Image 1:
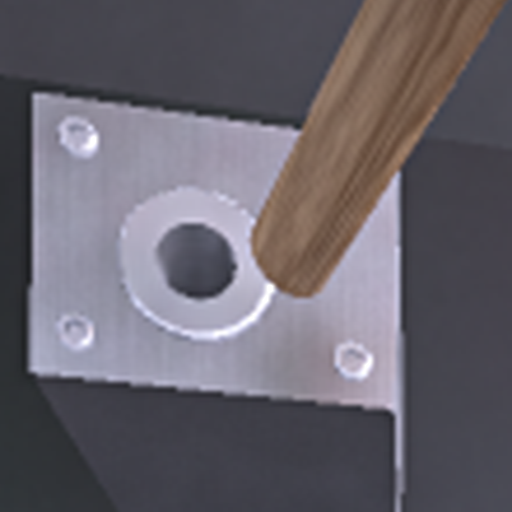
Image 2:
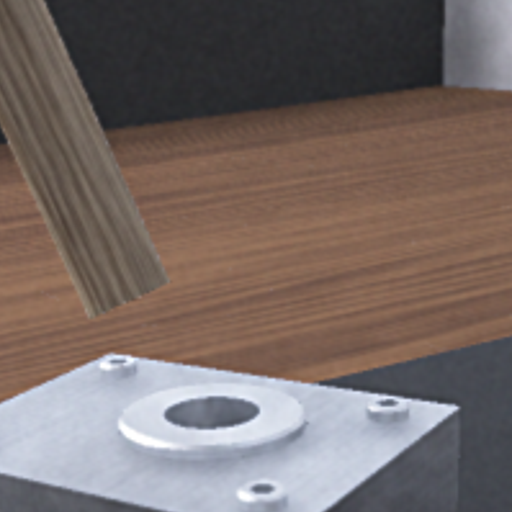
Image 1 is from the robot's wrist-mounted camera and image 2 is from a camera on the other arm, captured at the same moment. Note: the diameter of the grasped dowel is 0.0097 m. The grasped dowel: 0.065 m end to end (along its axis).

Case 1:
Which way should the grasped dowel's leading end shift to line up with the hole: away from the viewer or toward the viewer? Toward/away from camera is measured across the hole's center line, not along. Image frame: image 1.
away

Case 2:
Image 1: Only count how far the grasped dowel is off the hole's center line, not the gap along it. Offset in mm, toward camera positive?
7 mm

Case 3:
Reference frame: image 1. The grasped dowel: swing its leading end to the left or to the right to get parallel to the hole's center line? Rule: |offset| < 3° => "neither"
right

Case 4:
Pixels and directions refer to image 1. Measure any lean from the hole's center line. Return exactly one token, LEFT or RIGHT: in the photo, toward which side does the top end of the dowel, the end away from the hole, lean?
RIGHT
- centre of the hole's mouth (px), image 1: (196, 261)
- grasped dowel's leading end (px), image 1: (289, 256)
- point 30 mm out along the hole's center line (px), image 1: (134, 60)
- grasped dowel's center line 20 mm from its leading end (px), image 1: (351, 147)
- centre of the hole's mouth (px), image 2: (211, 412)
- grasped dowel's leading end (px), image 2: (130, 300)
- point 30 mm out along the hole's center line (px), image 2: (198, 112)
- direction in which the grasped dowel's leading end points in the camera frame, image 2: [0.42, 0.90, 0.10]
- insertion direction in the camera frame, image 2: [0.07, 0.93, 0.36]
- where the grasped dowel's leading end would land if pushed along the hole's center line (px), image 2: (135, 383)
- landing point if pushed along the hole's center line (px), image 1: (298, 305)

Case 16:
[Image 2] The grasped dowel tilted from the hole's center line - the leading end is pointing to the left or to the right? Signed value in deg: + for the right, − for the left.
21.1

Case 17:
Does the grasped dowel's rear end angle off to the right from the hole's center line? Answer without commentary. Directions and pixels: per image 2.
no
